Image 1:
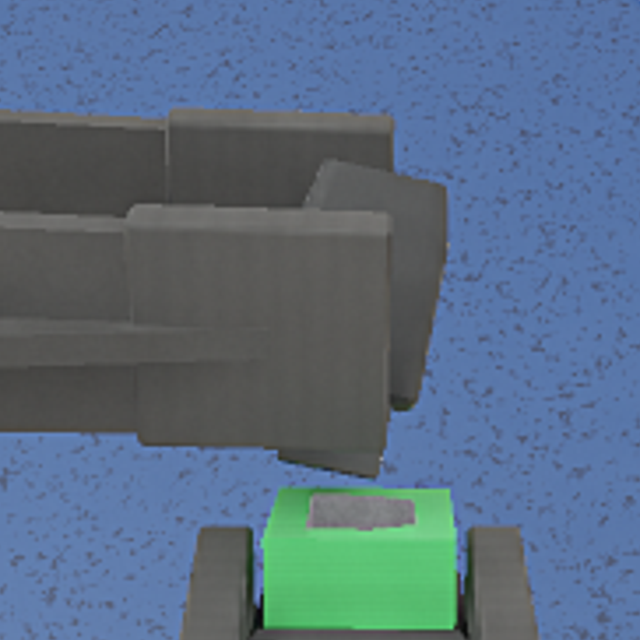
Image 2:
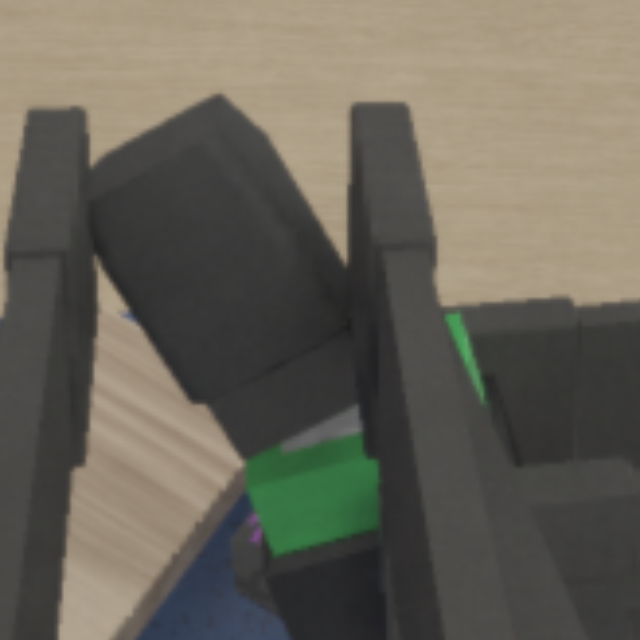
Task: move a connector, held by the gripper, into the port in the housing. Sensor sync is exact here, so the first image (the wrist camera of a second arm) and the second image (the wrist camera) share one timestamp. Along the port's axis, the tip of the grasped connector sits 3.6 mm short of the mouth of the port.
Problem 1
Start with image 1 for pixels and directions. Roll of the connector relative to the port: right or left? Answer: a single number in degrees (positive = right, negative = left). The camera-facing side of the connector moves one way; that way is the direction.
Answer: 1
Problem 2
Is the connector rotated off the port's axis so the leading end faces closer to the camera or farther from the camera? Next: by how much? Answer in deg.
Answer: 12° closer
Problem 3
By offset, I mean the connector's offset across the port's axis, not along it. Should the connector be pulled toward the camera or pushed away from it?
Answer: pulled
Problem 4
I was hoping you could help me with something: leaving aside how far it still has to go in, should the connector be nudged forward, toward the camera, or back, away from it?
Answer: forward
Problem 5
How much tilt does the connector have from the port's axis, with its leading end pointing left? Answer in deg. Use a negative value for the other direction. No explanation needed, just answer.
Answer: 11
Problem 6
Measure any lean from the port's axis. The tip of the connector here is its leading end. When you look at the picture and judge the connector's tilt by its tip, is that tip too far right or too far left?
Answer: The tip is too far left.
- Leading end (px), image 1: x=327, y=470
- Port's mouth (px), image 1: x=362, y=511
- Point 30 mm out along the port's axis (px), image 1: x=364, y=218
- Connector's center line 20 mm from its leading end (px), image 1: x=364, y=283
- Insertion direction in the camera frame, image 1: [-0.02, 0.97, 0.24]
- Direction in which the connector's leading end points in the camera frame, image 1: [-0.19, 0.98, 0.01]
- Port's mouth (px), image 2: x=356, y=397
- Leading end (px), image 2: x=314, y=402
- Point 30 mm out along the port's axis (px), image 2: x=266, y=152
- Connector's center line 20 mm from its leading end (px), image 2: x=210, y=238
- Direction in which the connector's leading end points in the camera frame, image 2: [0.49, 0.82, 0.30]
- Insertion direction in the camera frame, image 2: [0.28, 0.82, 0.50]
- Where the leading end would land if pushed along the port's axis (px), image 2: x=324, y=430
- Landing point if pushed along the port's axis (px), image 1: x=327, y=503
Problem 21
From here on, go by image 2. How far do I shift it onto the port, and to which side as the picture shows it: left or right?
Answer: 4.2 mm to the right
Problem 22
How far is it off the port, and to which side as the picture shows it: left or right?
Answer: 4.2 mm to the left
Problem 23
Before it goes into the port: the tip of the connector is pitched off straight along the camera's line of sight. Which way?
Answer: Toward the lens
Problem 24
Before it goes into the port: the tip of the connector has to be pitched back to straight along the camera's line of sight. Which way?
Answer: Away from the lens
